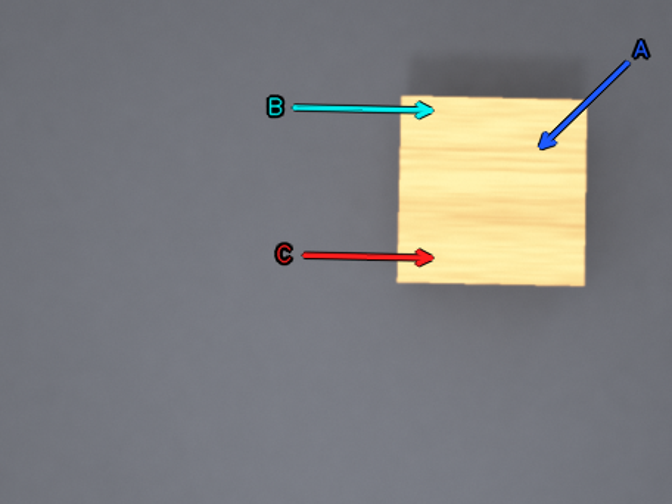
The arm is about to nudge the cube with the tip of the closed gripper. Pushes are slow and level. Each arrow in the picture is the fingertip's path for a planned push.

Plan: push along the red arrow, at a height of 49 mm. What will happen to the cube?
It slides, and turns counterclockwise by about 20° (seen from above).
